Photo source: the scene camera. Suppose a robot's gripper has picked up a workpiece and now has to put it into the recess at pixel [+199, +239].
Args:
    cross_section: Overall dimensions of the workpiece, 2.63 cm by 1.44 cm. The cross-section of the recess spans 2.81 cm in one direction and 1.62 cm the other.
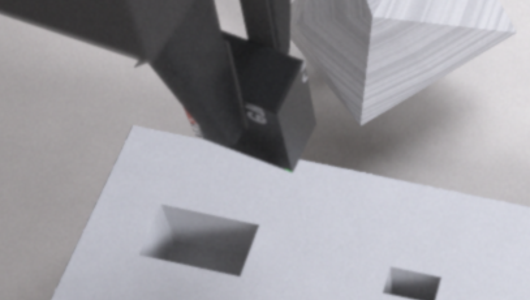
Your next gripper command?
Tilt the workpiece's rear end 3° right and 11° to the far side, pivoting on its lower end. Roll it 8° counterclockwise, as seen from its rear end. Move the workpiece 21 mm left and 6 mm to the near side. Then slide it straight in.
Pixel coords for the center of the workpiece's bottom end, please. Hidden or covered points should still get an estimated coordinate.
(256, 131)
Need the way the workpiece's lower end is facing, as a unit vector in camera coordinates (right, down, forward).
[-0.06, 0.38, 0.92]
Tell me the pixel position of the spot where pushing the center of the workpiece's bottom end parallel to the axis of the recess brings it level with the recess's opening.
(271, 200)
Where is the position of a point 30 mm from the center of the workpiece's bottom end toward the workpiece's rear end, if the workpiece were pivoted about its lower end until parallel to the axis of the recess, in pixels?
(240, 57)
